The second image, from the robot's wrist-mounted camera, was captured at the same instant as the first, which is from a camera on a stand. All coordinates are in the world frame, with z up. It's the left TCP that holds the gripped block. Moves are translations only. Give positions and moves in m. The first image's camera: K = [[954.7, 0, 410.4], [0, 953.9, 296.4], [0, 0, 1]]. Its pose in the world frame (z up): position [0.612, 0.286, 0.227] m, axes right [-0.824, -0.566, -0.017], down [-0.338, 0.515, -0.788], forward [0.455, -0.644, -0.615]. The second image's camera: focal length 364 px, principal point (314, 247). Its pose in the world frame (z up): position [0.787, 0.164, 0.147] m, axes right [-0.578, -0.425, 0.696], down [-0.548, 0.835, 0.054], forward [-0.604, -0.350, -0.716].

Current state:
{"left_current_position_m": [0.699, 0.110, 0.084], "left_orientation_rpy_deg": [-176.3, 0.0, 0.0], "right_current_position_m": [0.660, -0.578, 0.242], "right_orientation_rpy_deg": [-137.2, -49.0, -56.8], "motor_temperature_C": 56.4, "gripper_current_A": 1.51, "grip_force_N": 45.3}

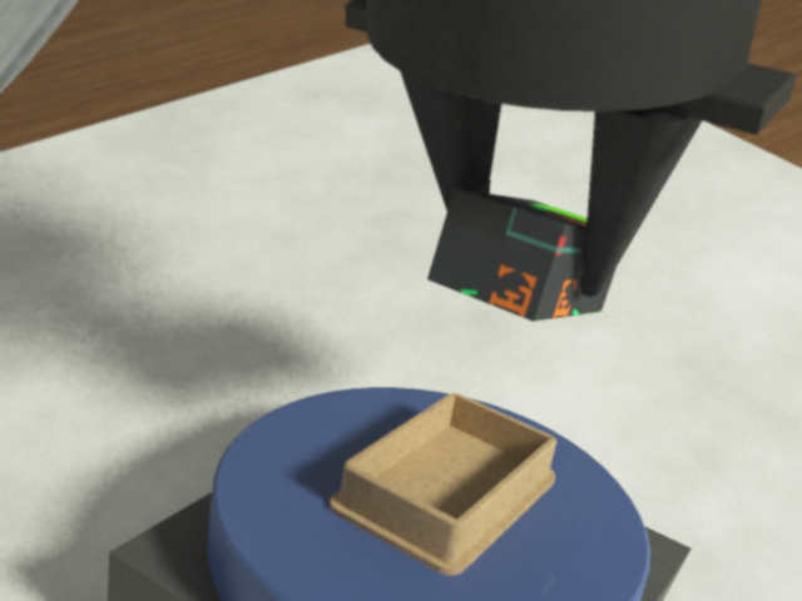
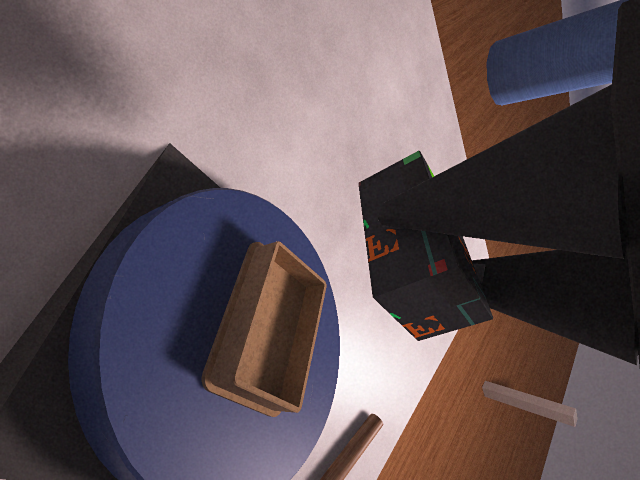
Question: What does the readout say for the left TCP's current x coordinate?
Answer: 0.699 m
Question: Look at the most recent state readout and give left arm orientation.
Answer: [-176.3, 0.0, 0.0]
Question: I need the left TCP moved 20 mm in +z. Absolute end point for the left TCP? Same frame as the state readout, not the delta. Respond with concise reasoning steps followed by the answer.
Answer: Now at [0.699, 0.110, 0.084]
Move by [0.000, 0.000, 0.020]
x: 0.699 + 0.000 = 0.699
y: 0.110 + 0.000 = 0.110
z: 0.084 + 0.020 = 0.104
Answer: [0.699, 0.110, 0.104]
